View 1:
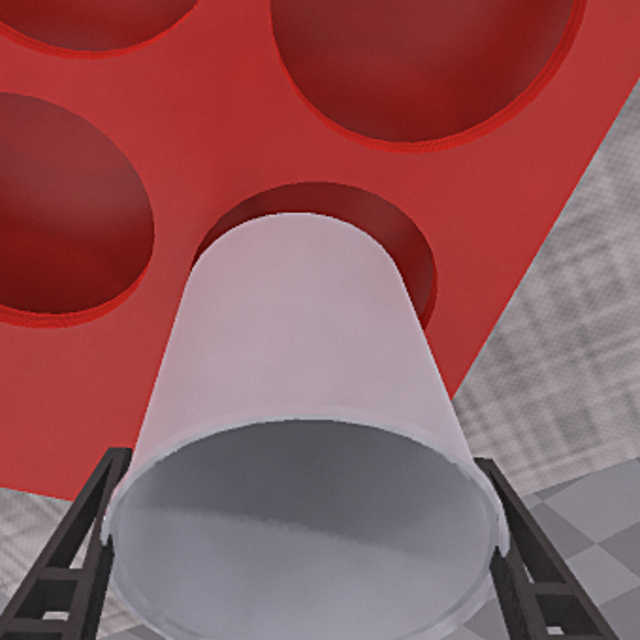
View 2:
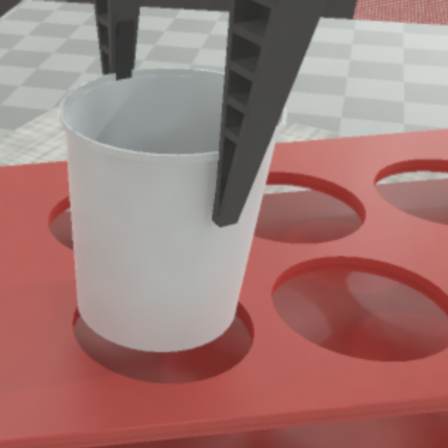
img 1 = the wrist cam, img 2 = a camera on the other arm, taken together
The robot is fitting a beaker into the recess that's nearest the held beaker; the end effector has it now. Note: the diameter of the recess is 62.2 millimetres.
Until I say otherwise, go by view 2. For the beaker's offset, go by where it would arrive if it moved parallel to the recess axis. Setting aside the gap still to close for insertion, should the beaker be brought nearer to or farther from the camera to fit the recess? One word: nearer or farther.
nearer
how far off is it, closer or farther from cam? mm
farther, 3.7 mm
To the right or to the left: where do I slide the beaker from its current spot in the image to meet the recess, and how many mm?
To the right, 2.8 mm
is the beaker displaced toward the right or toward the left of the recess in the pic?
toward the left
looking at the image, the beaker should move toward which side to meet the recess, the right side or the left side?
the right side
